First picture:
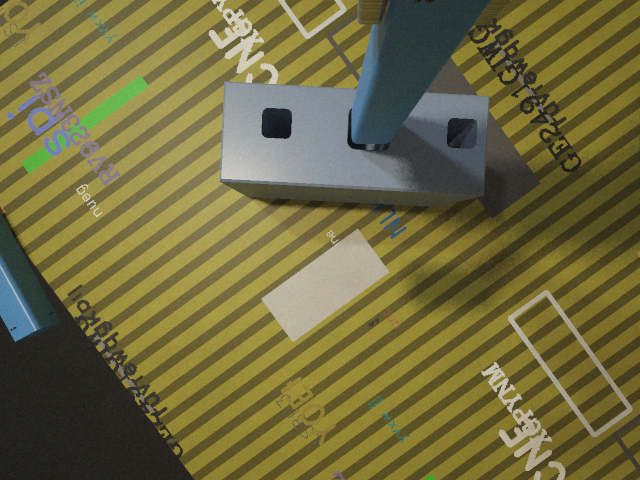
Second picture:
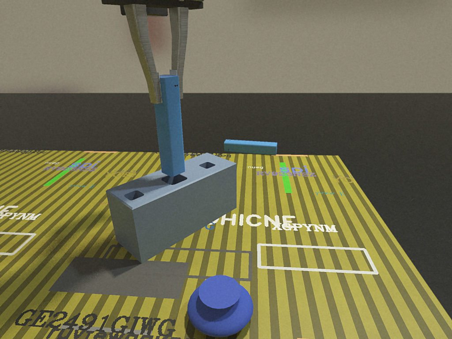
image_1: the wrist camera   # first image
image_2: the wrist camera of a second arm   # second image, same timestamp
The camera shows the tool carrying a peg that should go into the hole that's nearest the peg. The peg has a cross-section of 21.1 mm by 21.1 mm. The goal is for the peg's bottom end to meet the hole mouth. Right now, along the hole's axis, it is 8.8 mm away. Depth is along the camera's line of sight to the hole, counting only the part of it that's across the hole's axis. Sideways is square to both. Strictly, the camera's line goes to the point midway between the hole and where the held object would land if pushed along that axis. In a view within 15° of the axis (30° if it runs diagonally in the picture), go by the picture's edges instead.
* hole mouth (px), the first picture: (369,128)
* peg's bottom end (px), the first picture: (371,124)
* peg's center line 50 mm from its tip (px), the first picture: (394,72)
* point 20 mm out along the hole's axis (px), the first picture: (376,113)
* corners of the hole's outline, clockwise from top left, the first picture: (349,105), (392,108), (389,150), (347,148)
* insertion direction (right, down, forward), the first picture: [-0.01, -0.01, 1.00]
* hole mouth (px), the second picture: (174,178)
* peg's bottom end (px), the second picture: (173,171)
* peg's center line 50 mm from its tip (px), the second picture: (169,129)
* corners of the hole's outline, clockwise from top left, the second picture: (159,179), (176,172), (188,178), (172,185)
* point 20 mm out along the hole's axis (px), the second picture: (172,163)
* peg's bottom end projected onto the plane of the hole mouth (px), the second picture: (174,178)
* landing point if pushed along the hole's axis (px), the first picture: (368,130)
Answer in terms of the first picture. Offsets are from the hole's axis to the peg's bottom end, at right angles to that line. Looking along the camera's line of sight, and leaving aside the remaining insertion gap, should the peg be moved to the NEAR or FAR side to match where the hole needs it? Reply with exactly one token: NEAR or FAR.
FAR
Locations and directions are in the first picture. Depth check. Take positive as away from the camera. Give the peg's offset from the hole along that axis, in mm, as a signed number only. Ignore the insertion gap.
-1.1
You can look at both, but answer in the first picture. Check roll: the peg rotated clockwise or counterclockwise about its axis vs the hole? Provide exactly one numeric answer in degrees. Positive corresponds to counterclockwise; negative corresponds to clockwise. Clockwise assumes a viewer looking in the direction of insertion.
3
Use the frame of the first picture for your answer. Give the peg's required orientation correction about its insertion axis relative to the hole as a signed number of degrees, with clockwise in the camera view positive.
3°
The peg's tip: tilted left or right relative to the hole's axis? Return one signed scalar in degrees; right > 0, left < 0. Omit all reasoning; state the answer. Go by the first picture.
1
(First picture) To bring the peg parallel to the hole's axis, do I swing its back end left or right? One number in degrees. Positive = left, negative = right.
-1
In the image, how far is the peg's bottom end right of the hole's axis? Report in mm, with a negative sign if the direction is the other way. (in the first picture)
-0.1
